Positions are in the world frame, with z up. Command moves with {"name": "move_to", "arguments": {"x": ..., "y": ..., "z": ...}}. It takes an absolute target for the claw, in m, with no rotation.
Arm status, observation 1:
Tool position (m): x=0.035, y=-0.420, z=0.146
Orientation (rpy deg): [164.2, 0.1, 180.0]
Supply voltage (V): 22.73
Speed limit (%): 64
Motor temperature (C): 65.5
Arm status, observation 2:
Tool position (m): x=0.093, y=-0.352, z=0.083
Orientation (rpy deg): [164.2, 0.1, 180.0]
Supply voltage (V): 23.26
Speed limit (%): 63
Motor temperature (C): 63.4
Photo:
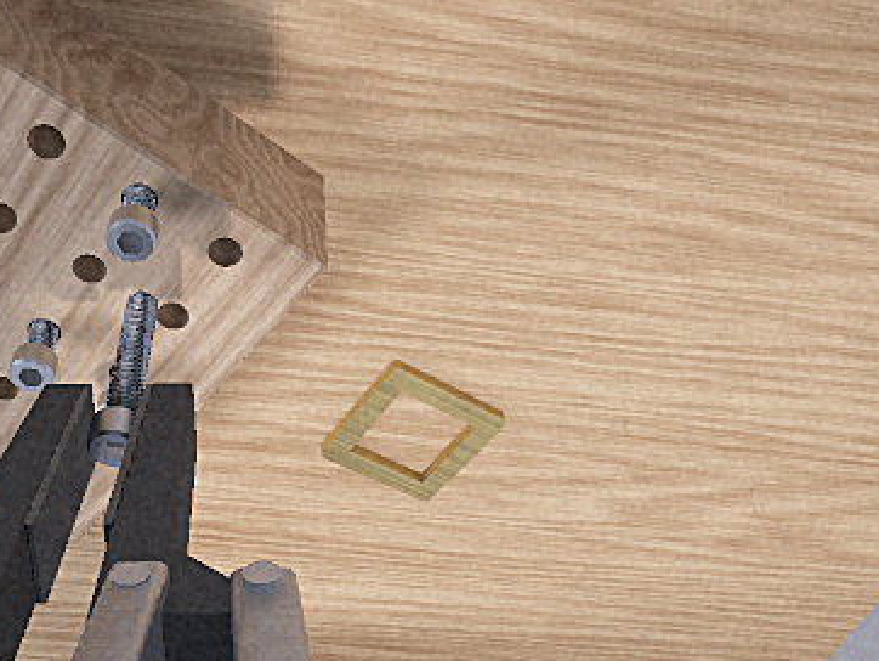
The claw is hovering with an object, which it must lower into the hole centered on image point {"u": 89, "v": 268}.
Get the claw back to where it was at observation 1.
{"name": "move_to", "arguments": {"x": 0.035, "y": -0.420, "z": 0.146}}
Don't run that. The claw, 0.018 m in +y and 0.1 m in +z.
{"name": "move_to", "arguments": {"x": 0.093, "y": -0.334, "z": 0.183}}
